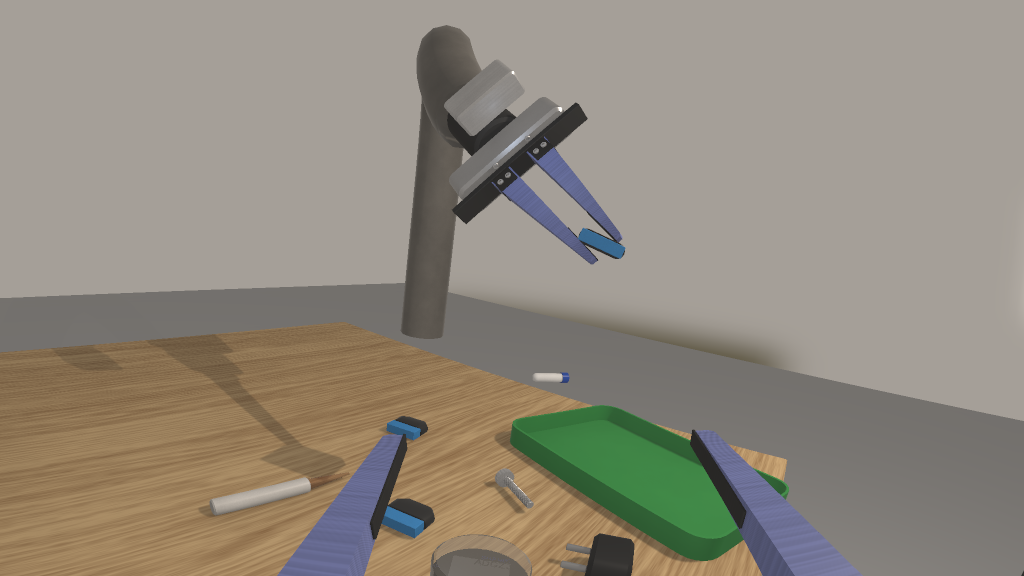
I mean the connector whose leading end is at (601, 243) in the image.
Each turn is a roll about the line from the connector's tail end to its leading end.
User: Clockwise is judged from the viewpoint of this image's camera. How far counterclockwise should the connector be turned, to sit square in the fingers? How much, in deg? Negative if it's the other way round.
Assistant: -24
